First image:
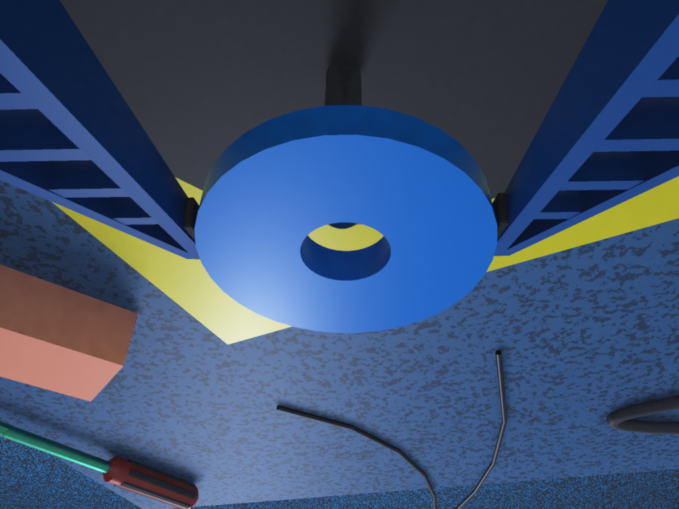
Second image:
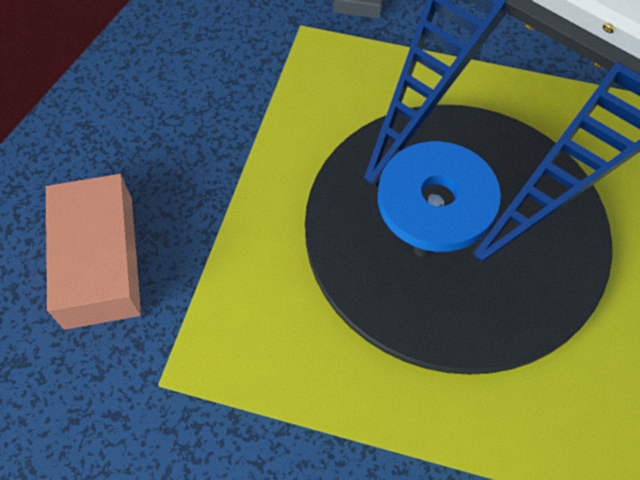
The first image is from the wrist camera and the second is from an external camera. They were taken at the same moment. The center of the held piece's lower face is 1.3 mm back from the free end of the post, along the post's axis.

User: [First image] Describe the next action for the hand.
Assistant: It's lined up and straight, so guide it straight on.
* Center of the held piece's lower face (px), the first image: (345, 222)
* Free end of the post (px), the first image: (341, 217)
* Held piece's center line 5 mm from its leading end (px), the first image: (345, 244)
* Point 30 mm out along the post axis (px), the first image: (340, 373)
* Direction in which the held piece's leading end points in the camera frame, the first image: [0.01, -0.77, 0.64]
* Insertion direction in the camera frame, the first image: [0.01, -0.76, 0.64]
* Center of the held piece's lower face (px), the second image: (437, 199)
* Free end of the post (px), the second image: (435, 200)
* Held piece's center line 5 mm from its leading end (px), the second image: (438, 192)
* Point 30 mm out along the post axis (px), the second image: (446, 158)
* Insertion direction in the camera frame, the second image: [0.01, 0.48, 0.88]
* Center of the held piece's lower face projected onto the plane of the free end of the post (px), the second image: (436, 201)
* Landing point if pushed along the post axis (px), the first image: (345, 217)
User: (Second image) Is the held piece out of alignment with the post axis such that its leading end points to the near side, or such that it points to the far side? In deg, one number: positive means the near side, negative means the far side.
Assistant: -0.2
